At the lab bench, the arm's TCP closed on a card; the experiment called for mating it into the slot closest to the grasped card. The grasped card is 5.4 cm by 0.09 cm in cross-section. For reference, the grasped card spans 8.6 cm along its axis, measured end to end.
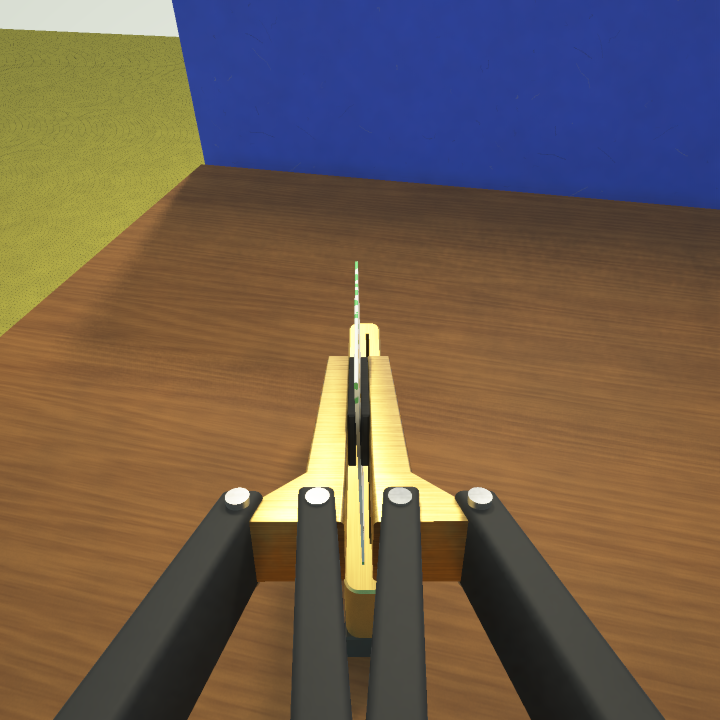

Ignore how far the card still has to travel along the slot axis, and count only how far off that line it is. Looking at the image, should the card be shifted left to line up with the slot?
No
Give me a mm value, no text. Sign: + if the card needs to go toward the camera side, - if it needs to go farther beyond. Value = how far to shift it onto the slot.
-19.0
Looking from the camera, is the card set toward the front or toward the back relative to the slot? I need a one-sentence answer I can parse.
It is set toward the front.
